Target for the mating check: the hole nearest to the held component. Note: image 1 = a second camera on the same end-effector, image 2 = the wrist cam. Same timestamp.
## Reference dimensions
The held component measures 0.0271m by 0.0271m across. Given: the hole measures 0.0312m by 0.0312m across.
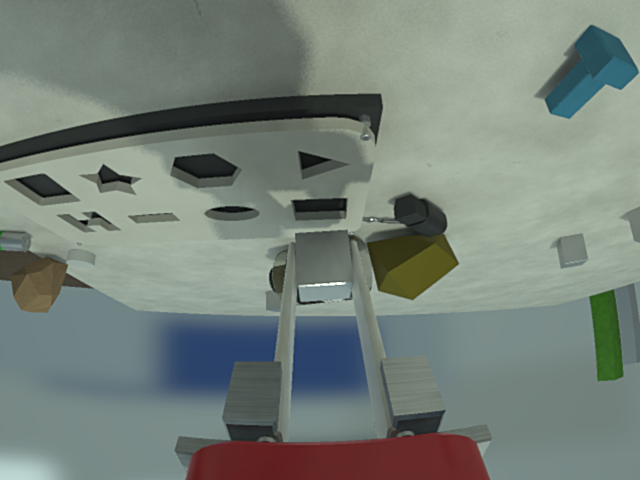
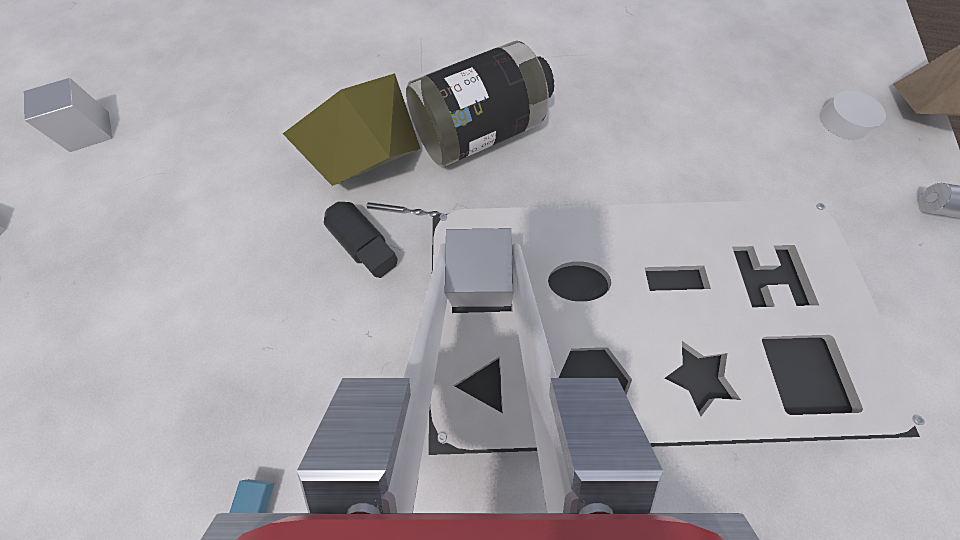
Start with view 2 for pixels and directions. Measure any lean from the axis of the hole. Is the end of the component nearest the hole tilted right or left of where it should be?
right
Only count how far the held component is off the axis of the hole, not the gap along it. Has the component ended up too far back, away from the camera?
No
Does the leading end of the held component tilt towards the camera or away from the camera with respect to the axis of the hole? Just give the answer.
away
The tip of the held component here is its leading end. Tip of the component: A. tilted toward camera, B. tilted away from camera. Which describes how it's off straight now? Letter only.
B
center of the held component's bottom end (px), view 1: (321, 242)
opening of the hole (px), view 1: (320, 210)
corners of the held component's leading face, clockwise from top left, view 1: (294, 232), (347, 229), (344, 250), (297, 253)
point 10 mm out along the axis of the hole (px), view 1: (320, 226)
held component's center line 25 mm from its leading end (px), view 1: (324, 285)
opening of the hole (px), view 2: (481, 284)
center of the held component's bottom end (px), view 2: (481, 278)
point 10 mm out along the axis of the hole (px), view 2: (481, 276)
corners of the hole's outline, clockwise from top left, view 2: (451, 258), (508, 256), (512, 311), (452, 313)
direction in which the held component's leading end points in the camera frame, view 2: [0.04, 0.28, 0.96]
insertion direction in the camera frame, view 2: [0.00, 0.40, 0.92]
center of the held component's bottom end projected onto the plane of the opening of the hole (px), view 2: (481, 294)
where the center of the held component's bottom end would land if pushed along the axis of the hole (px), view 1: (320, 206)
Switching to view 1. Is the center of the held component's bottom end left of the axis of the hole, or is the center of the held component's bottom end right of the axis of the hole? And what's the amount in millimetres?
0 mm
